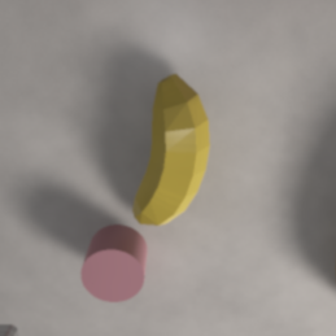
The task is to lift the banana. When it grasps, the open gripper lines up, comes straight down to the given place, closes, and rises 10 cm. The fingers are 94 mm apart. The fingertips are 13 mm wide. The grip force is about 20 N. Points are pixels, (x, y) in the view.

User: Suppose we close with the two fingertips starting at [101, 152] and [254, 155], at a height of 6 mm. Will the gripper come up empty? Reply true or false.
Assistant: false
